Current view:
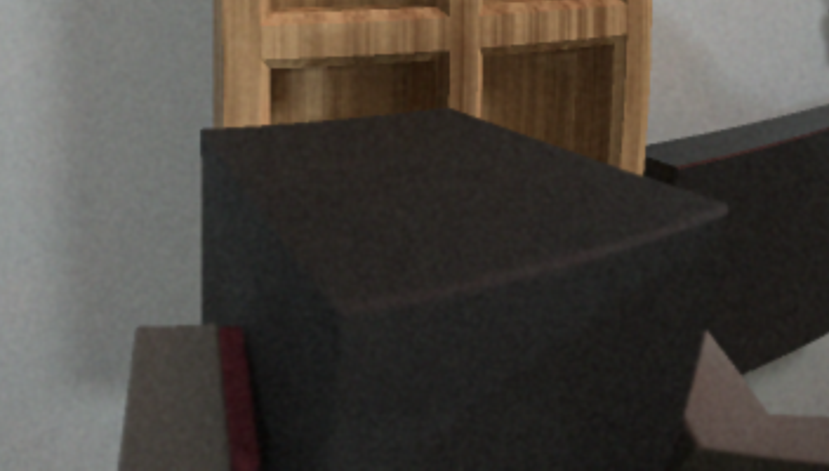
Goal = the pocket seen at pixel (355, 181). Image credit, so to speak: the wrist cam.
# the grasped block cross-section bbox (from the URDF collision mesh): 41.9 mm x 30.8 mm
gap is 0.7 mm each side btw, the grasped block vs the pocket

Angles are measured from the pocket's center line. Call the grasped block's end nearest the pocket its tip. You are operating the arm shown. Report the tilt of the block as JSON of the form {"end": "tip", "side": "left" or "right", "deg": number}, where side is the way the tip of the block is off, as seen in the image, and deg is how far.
{"end": "tip", "side": "left", "deg": 5}
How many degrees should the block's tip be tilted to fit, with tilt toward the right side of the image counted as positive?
5°
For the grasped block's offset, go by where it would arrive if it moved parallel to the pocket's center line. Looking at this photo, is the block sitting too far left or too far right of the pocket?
It's sitting too far left.
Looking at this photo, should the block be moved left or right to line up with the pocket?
It should be moved right.
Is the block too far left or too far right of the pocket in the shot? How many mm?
Left, 16.6 mm
